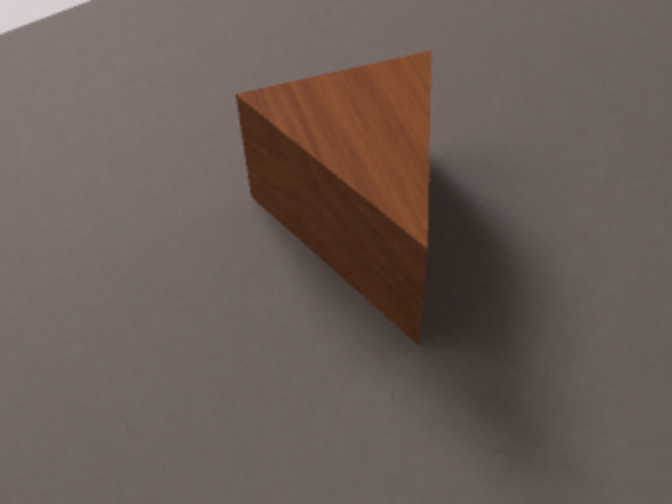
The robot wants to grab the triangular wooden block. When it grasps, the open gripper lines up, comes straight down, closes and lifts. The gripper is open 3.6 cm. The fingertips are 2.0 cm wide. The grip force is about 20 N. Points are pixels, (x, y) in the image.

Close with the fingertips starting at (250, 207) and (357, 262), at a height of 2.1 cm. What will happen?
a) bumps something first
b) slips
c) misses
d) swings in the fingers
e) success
a
